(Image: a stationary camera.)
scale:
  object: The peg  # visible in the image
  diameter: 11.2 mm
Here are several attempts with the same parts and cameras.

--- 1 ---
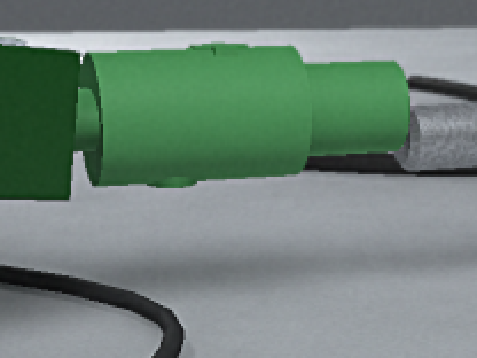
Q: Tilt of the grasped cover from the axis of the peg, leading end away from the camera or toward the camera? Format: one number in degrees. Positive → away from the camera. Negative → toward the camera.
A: -2
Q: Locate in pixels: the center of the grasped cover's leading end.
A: (394, 105)
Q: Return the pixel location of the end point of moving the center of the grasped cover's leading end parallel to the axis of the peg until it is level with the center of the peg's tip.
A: (401, 105)

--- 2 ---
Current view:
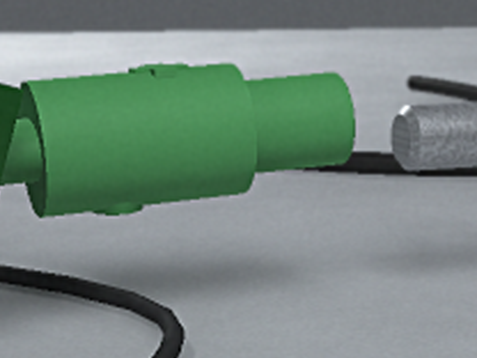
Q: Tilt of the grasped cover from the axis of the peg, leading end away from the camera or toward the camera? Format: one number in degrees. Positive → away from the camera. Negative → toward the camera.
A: +1
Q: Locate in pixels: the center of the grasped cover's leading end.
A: (338, 117)
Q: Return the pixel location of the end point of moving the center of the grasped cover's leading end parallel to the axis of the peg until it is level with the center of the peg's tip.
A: (400, 114)

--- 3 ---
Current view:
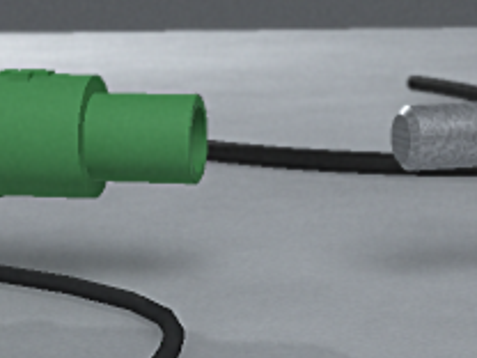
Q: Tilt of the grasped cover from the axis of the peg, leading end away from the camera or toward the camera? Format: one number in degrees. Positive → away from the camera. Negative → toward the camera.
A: -29
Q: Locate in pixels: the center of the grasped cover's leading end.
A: (198, 139)
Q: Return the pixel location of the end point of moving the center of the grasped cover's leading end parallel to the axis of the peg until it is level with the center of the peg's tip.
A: (371, 129)

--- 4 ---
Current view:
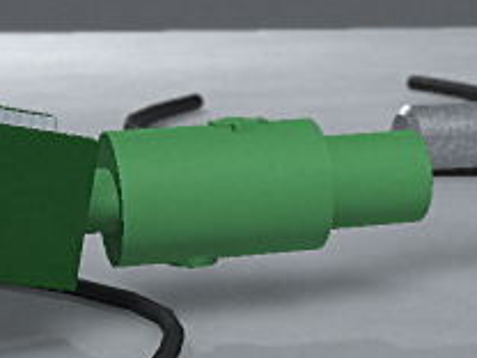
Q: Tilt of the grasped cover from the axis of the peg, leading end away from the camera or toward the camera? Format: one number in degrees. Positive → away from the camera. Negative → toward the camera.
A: -2
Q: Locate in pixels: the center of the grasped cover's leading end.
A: (415, 175)
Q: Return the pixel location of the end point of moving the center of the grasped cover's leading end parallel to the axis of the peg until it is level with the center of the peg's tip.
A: (417, 175)

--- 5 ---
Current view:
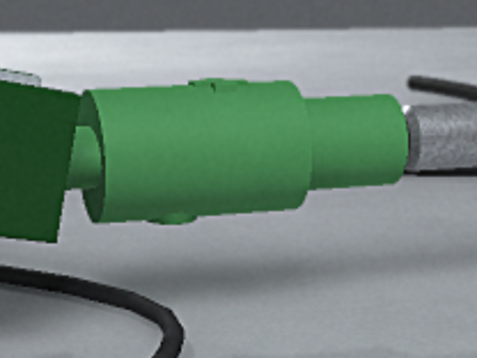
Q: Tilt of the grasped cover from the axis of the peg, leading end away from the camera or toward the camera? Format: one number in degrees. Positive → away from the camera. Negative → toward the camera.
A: 0
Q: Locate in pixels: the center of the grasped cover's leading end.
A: (390, 139)
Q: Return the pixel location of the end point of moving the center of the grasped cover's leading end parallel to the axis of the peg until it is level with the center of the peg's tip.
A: (400, 138)
